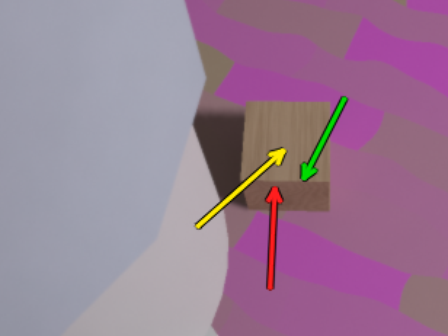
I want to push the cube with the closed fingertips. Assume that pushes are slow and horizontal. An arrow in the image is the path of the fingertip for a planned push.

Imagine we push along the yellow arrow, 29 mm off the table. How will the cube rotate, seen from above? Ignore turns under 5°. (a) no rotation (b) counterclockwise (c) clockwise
a
